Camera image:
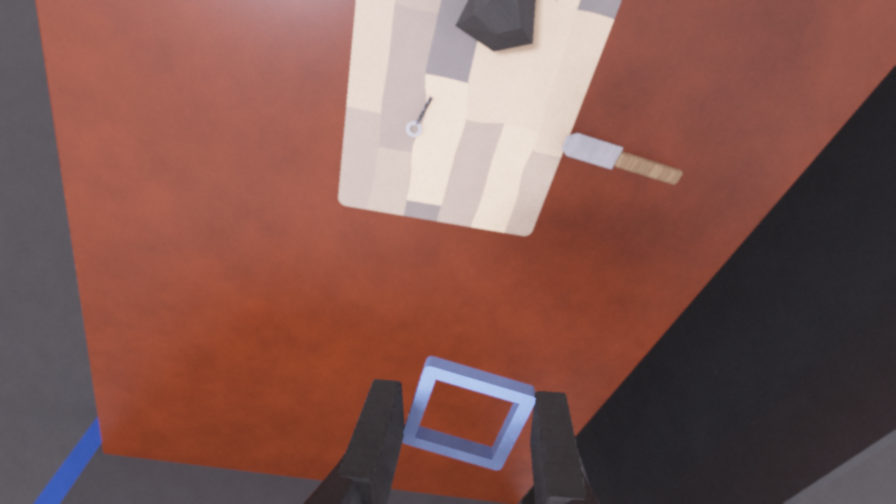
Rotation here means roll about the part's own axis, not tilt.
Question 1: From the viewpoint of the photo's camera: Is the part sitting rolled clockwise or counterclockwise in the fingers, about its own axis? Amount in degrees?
16° clockwise
